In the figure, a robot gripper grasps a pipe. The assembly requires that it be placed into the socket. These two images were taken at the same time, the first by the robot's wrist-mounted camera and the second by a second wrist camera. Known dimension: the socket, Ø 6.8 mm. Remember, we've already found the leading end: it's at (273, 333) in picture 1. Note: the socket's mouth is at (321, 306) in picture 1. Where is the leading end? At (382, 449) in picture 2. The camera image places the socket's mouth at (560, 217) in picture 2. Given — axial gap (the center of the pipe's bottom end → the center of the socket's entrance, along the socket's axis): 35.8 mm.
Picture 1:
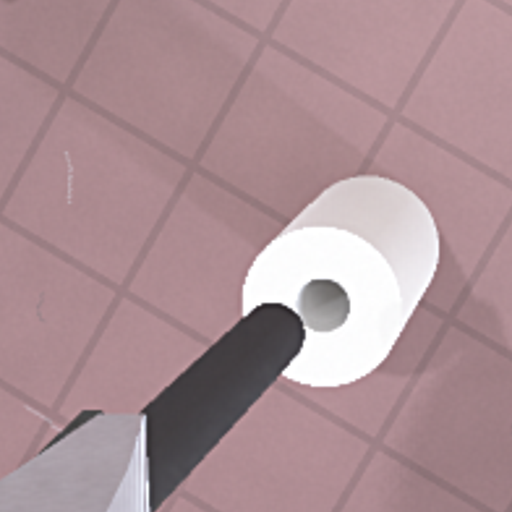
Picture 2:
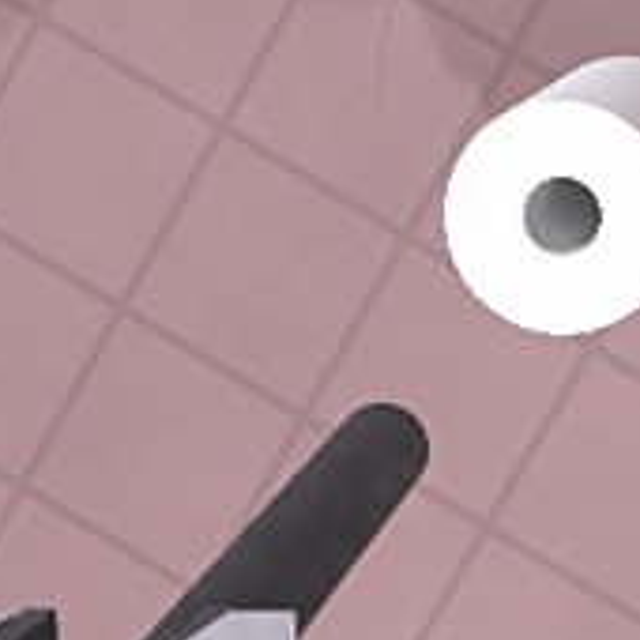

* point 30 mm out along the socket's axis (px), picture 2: (461, 305)
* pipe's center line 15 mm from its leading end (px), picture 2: (320, 523)
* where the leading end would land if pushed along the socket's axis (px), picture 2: (515, 318)
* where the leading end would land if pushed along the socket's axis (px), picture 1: (353, 237)

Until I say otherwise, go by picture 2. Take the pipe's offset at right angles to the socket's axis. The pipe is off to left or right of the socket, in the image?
Left

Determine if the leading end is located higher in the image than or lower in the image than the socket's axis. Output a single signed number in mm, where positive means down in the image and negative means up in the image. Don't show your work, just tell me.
8.6

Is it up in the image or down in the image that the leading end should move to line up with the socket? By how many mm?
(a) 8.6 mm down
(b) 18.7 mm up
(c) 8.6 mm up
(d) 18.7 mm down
c

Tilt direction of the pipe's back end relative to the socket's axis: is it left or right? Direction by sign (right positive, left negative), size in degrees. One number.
3

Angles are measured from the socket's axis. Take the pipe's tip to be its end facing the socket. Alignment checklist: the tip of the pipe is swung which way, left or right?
left

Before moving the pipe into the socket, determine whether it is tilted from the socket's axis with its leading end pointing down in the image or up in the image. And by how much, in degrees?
0 degrees

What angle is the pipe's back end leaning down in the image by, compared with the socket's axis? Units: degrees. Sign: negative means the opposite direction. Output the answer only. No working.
0

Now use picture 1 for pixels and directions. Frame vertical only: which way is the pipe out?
Toward the top
